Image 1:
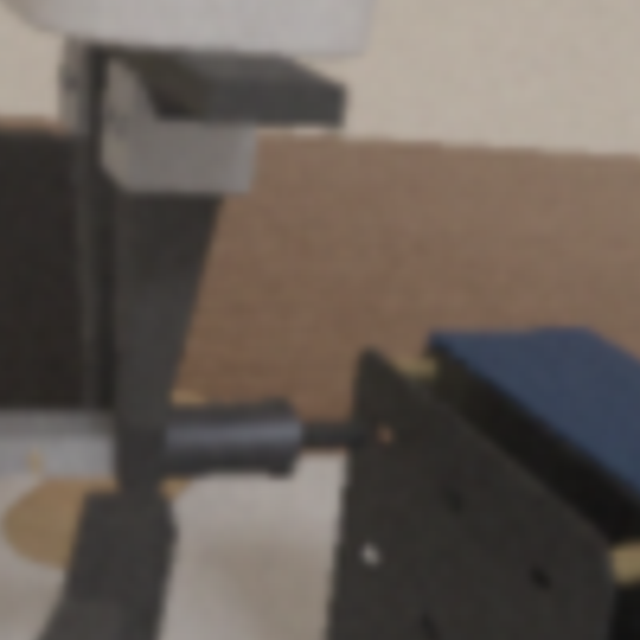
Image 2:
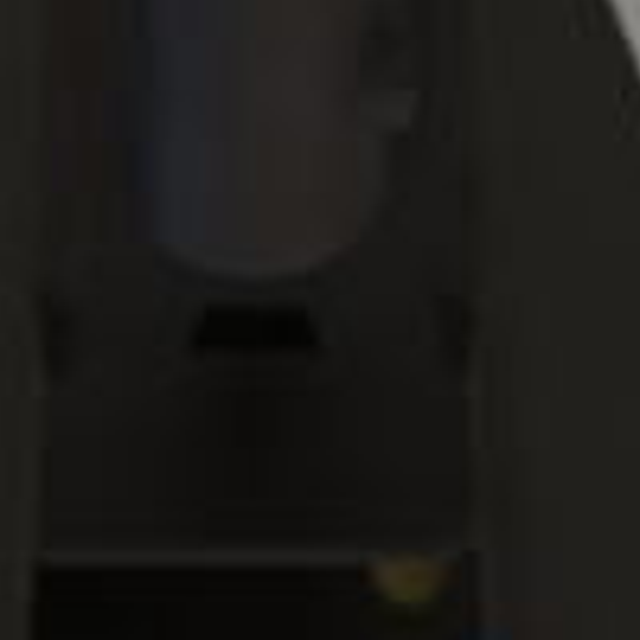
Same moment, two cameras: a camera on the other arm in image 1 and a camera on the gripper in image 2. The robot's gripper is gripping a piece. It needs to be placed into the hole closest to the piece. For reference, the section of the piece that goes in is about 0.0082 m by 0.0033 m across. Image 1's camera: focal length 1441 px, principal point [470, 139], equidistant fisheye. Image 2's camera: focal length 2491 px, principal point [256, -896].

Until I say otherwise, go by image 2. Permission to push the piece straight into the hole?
Yes. It's lined up and straight, so push it straight in.
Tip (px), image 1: [355, 434]
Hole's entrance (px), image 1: [380, 433]
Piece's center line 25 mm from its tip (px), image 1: [228, 439]
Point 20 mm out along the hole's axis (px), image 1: [280, 437]
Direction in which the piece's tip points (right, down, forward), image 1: [0.88, 0.04, 0.47]
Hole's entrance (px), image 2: [256, 323]
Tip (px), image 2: [256, 280]
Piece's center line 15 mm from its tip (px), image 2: [256, 143]
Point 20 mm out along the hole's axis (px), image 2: [256, 144]
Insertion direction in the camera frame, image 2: [0.00, 0.81, 0.59]
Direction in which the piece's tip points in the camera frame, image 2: [0.00, 0.81, 0.59]
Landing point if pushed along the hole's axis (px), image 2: [256, 323]
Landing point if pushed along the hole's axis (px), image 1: [380, 433]
